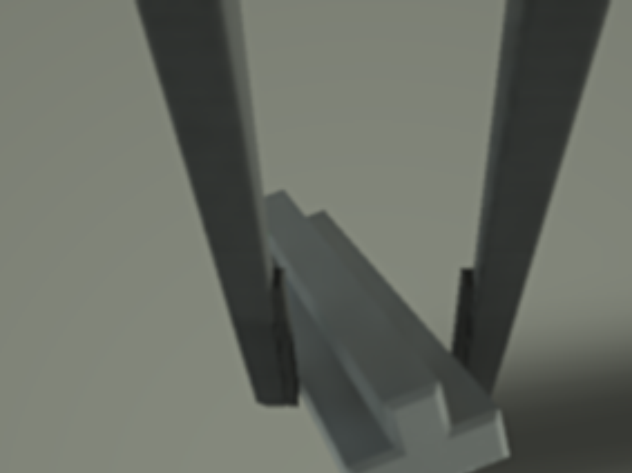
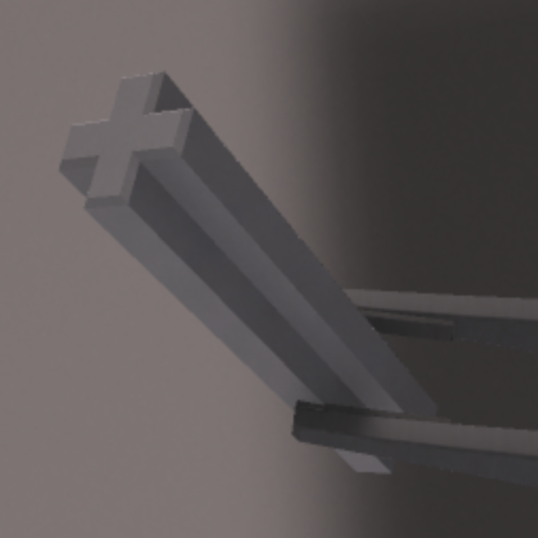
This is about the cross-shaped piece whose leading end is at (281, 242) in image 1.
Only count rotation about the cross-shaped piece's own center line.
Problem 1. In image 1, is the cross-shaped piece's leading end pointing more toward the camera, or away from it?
Away

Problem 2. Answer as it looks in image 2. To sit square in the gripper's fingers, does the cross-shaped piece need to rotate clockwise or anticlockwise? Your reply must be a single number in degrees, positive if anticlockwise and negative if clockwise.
15

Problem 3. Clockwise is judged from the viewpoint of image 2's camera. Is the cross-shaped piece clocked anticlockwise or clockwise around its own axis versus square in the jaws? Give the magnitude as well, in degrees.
Clockwise, 15 deg

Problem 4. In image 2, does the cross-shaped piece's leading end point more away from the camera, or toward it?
Toward
